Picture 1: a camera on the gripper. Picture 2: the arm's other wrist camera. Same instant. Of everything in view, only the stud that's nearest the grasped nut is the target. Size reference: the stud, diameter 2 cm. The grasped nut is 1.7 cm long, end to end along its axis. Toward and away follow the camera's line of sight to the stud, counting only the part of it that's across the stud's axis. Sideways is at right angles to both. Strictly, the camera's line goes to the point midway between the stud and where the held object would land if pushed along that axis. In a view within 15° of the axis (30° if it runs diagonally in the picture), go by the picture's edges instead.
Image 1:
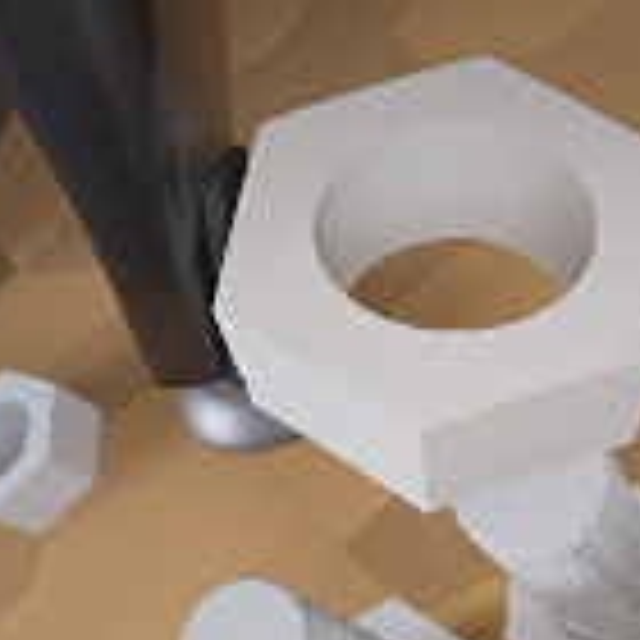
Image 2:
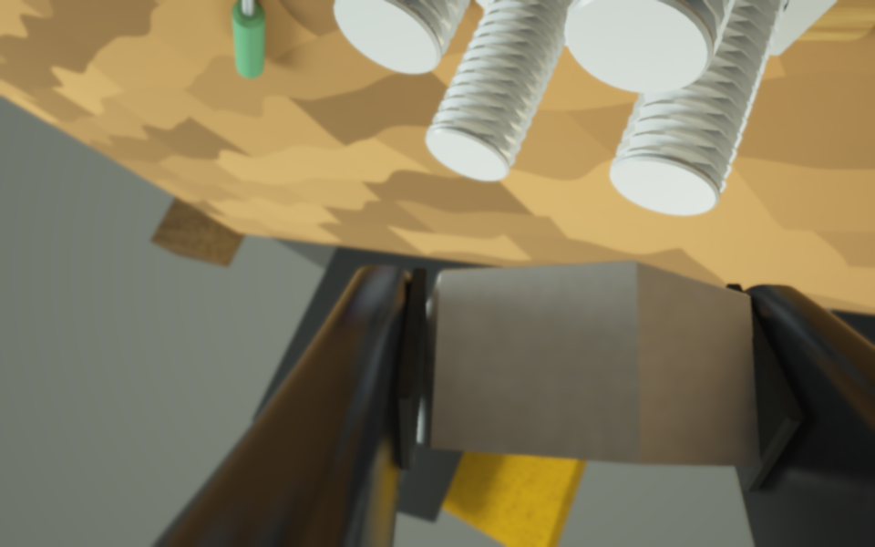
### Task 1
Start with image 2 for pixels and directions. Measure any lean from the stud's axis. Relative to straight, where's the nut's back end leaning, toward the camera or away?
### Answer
It's leaning away from the camera.
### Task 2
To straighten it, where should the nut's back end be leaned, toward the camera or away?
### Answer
It should be leaned toward the camera.
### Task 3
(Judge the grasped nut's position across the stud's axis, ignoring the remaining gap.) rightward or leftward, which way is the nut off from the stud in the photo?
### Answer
rightward
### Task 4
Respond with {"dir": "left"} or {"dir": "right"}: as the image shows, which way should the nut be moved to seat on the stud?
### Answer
{"dir": "left"}
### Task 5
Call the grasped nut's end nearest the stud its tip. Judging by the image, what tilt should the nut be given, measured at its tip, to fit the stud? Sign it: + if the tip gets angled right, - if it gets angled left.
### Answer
20°
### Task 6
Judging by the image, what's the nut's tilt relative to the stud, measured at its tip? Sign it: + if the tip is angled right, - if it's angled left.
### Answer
-20°
